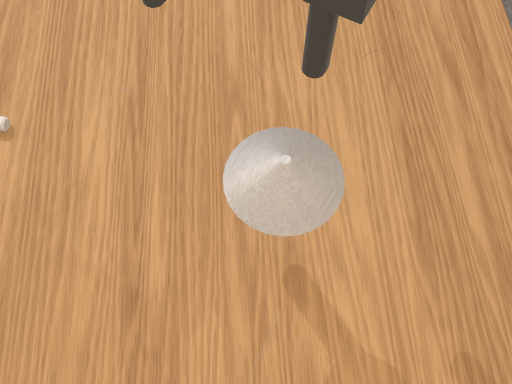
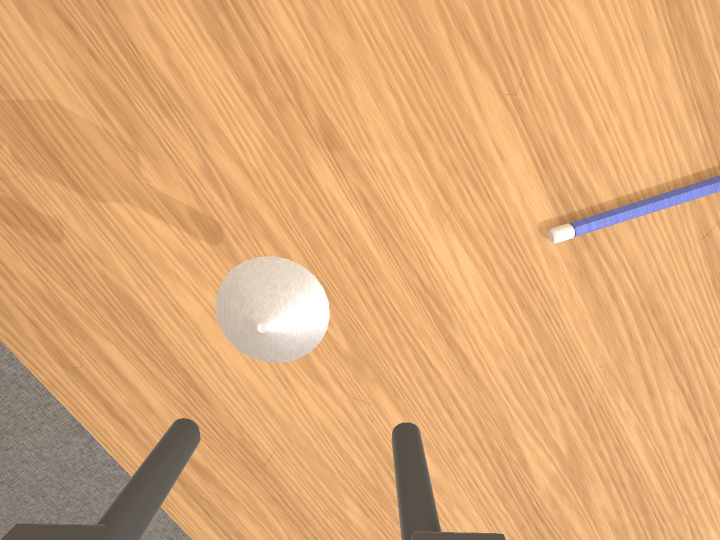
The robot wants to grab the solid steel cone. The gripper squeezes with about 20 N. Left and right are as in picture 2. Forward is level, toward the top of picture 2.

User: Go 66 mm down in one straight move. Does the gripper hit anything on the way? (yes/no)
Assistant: no
